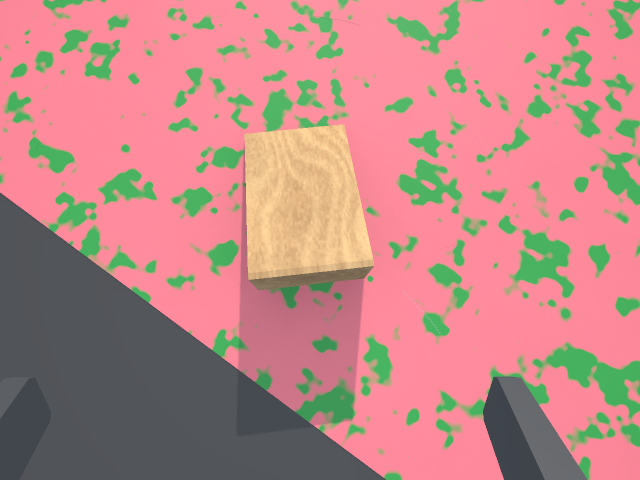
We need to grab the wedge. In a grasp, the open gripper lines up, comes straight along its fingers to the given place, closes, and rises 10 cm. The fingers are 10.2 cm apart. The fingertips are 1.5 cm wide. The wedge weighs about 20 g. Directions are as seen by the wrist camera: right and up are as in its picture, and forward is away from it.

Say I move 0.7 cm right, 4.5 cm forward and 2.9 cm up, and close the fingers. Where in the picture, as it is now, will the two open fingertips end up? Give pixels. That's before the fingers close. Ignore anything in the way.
(149, 259) and (460, 260)

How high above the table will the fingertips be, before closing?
1.3 cm

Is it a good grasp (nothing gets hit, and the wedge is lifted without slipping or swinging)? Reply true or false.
true
